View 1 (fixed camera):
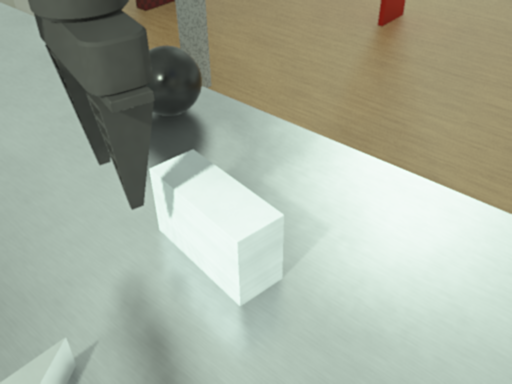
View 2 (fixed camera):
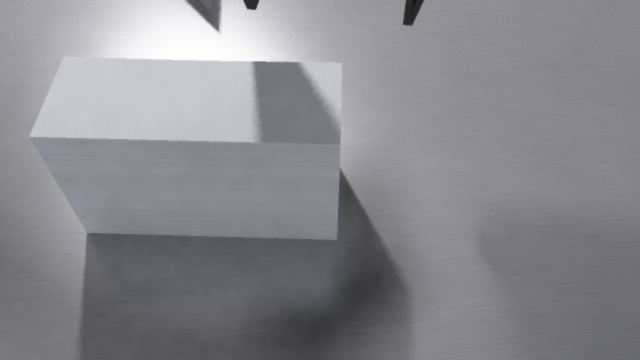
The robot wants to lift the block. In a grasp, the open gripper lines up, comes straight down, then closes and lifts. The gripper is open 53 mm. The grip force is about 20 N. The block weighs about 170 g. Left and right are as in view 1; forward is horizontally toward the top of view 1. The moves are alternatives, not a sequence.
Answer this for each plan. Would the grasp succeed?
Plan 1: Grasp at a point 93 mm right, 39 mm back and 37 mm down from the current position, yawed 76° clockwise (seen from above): Yes
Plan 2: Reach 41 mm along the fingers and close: No
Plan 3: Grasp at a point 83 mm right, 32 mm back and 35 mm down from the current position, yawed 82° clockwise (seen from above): Yes
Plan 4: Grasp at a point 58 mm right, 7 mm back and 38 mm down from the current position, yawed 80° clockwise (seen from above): Yes
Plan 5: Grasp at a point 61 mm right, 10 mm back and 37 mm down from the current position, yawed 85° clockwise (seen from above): Yes
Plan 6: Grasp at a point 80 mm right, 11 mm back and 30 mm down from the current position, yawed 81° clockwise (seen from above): No
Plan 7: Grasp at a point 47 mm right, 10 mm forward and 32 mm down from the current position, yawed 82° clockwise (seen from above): Yes
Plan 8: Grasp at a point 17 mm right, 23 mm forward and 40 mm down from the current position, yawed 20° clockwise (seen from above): No
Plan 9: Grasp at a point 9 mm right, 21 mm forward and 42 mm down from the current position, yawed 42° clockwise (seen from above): No
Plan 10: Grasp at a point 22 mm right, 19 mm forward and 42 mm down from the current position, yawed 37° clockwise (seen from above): No
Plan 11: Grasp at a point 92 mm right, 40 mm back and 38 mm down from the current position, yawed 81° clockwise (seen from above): Yes
